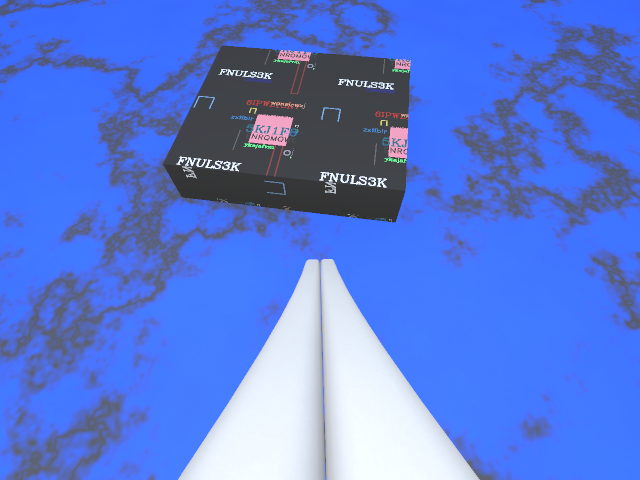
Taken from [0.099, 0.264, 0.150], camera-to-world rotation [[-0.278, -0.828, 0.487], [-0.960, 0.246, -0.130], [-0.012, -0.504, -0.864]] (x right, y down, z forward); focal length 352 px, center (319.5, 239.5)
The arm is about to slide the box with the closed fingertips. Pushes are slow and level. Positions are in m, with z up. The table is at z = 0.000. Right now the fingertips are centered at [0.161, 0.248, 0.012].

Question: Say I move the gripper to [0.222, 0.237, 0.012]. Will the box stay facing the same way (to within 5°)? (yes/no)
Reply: yes

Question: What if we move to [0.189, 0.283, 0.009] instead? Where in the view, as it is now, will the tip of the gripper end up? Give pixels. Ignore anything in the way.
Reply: [230, 241]
